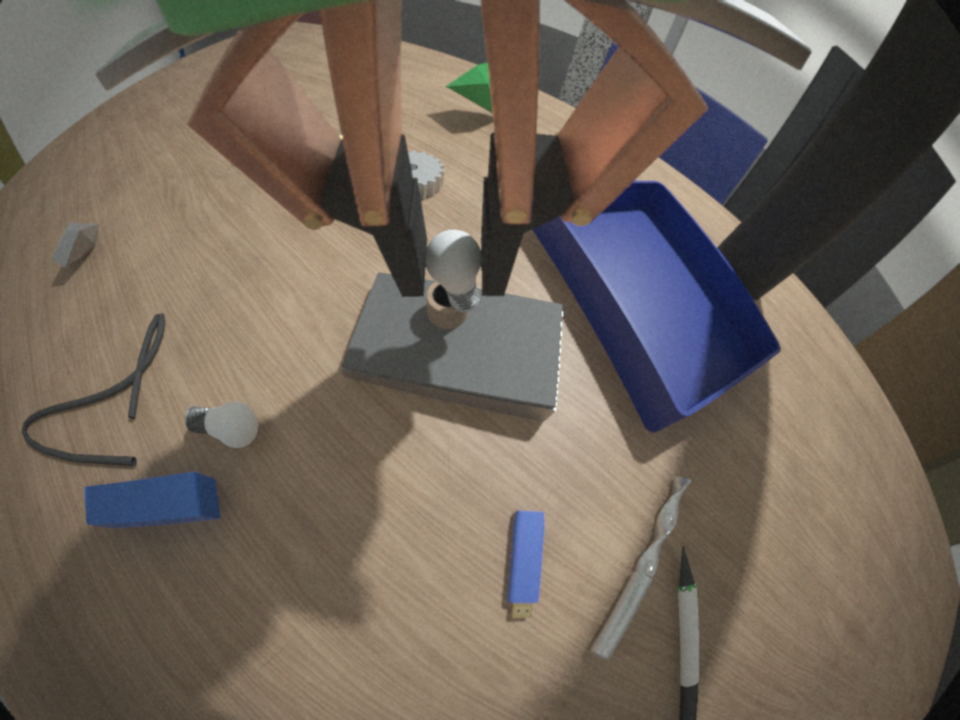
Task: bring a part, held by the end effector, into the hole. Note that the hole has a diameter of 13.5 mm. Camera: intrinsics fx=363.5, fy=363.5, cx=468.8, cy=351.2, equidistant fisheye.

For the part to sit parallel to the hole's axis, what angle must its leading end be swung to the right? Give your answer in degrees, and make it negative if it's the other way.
-12
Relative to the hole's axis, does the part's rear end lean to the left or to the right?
left
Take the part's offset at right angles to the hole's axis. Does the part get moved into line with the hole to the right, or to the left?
left
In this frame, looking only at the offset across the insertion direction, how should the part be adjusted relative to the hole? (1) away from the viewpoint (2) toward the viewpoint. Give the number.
1
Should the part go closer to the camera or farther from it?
Farther
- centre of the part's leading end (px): (465, 300)
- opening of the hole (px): (448, 294)
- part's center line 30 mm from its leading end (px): (450, 248)
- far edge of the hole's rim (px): (448, 282)
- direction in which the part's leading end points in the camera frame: [0.16, 0.47, 0.87]
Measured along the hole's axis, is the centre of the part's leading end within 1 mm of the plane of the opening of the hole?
no
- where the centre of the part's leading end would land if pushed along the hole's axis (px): (464, 309)
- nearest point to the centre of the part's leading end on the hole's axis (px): (448, 284)
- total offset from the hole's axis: 10.4 mm
